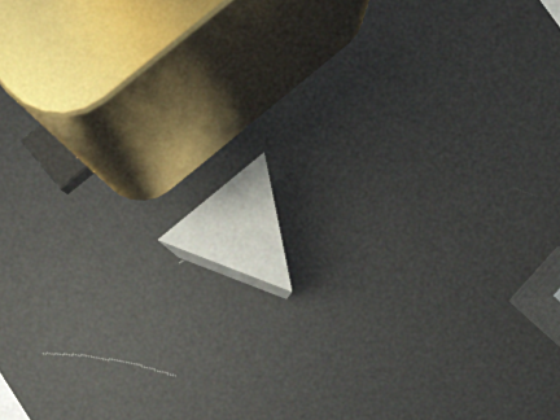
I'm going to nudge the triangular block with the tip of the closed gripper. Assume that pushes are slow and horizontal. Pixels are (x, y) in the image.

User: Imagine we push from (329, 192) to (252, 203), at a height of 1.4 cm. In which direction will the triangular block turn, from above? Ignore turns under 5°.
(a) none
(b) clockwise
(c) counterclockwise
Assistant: c
